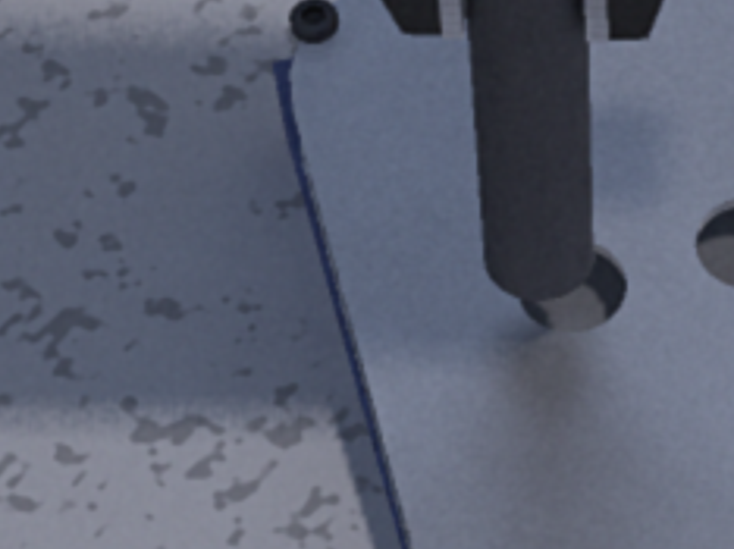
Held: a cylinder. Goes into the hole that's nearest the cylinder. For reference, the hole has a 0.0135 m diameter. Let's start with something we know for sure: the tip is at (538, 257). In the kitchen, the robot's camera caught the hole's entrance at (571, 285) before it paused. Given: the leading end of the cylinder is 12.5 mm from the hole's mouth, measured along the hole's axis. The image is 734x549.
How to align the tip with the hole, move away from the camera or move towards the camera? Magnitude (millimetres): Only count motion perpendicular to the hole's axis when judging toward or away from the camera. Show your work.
Tip at (538, 257), hole at (571, 285)
Gap along the axis ≈ 12.5 mm
Pushed straight in, it lands at (542, 312)
Its miss has a component of 25.2 px towards the camera
Scale that way ≈ 7.0 px/mm
Offset = 25.2 / 7.0 = 3.6 mm
So: 3.6 mm away
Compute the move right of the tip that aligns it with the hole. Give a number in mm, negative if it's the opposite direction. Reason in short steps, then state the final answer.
Tip at (538, 257), hole at (571, 285)
Gap along the axis ≈ 12.5 mm
Pushed straight in, it lands at (542, 312)
Its miss has a component of 30.8 px left
Scale that way ≈ 8.23 px/mm
Offset = 30.8 / 8.23 = 3.7 mm
So: +3.7
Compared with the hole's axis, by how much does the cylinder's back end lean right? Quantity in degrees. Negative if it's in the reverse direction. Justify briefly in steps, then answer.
Tip at (538, 257)
30 mm back along its center line: (531, 88)
If it were straight, that would be at (529, 109)
The difference has a component of 2.5 px right
At about 9.12 px/mm, that's 2.5 / 9.12 = 0.3 mm
Its back end leans asin(0.3 / 30) = 1° that way, so its tip points left
So: +1
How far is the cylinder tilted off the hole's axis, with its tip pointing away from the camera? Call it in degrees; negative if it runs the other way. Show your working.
If it were straight, the cylinder would be seen about 33° from end-on
It's seen about 38° from end-on
Its back end leans 38 - 33 = 5° away from the camera, so its tip points towards the camera
So: -5
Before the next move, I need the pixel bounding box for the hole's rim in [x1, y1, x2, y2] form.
[517, 239, 626, 332]
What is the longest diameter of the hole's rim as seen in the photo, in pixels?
110
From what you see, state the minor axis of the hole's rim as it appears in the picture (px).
93
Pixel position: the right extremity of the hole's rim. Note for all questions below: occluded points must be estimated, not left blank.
(626, 282)
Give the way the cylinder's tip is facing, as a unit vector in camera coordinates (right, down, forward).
[0.00, 0.59, 0.81]
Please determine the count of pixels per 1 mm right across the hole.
8.2
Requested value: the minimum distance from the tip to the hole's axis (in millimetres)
5.2
